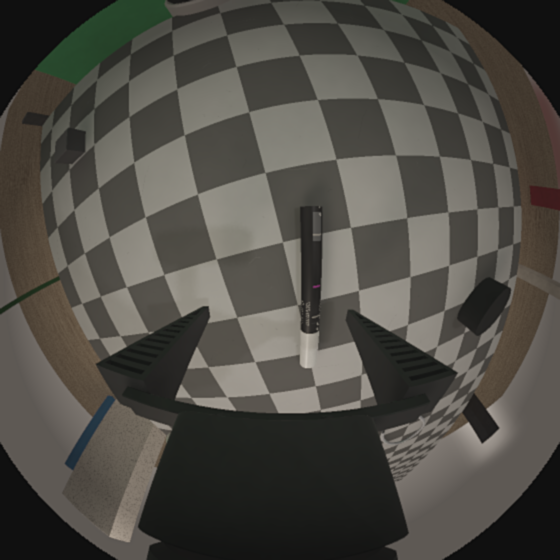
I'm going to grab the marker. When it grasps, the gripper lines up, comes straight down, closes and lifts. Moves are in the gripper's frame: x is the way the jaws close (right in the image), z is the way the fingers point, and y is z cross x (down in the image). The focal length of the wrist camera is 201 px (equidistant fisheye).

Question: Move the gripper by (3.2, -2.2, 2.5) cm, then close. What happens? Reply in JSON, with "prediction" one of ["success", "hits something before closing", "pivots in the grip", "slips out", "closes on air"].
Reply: {"prediction": "success"}

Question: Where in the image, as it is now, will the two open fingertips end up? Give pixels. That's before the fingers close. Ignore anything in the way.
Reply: (255, 273) and (376, 276)

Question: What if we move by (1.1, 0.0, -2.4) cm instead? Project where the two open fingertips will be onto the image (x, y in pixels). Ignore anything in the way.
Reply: (214, 330) and (372, 332)

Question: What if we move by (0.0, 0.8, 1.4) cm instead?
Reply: (216, 312) and (340, 315)
